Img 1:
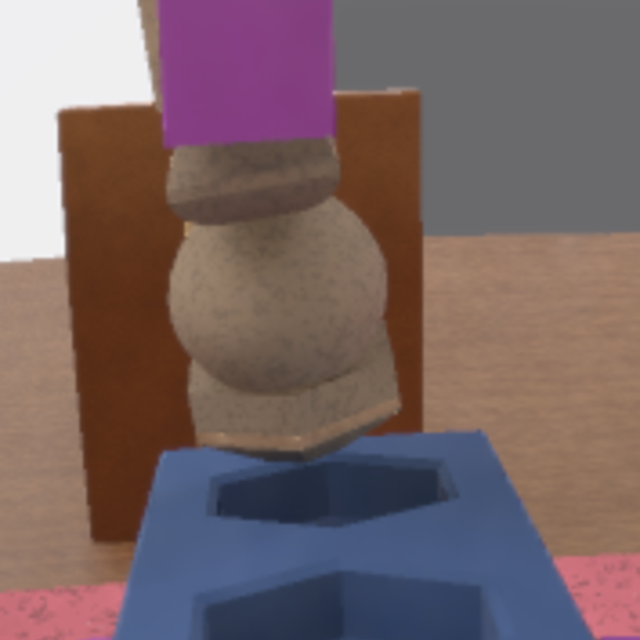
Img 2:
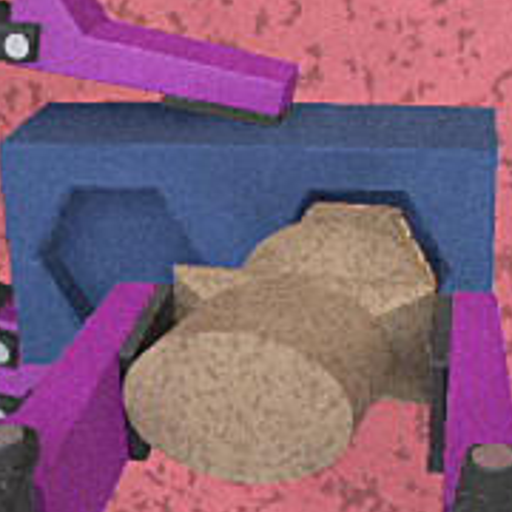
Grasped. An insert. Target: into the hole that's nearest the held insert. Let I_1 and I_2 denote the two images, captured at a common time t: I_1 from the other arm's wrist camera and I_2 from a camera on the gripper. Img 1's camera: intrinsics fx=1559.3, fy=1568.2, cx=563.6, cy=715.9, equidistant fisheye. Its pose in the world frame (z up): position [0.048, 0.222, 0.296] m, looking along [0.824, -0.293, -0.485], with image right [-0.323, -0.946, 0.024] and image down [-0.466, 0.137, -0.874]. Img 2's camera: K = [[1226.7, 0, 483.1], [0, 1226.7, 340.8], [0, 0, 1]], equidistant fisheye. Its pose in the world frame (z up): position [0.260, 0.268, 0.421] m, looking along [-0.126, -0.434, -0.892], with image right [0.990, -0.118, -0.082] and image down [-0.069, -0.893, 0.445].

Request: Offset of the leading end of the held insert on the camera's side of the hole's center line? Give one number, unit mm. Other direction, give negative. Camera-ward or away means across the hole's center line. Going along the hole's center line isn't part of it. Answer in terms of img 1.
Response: -2
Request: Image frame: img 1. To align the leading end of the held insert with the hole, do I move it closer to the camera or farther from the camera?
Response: closer
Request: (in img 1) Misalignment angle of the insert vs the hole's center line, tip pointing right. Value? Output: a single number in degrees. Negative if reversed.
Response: 6
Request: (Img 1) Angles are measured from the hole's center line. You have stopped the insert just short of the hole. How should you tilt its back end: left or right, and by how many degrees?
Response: Right, 6°
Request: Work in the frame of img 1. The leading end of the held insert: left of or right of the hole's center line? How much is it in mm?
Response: 3 mm left
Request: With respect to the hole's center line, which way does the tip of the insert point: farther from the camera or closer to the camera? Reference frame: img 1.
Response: farther
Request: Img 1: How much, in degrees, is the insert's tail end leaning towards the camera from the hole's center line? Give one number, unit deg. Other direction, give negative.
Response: 9
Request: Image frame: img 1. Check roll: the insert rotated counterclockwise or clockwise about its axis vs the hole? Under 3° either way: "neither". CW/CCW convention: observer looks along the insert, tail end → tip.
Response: neither
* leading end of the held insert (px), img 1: [304, 444]
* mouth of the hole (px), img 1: [330, 486]
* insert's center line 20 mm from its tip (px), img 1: [276, 279]
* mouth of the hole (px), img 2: [356, 268]
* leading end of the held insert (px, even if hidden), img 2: [363, 264]
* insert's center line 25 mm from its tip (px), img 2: [322, 310]
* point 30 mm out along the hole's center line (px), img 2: [338, 346]
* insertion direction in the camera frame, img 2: [0.00, -0.43, 0.90]
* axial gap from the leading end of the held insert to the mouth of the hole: 5 mm
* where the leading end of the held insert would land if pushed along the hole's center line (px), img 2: [366, 254]
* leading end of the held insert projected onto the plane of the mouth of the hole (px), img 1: [306, 484]
